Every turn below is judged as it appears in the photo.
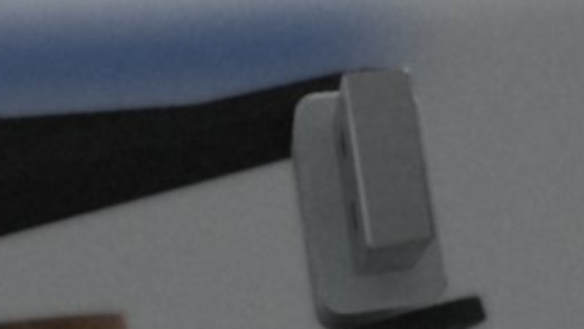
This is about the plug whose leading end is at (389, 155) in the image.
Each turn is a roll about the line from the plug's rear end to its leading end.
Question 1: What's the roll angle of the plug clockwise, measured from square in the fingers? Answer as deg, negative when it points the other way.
+10
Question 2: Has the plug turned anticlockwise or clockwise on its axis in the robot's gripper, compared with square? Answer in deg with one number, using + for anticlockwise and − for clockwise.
-10
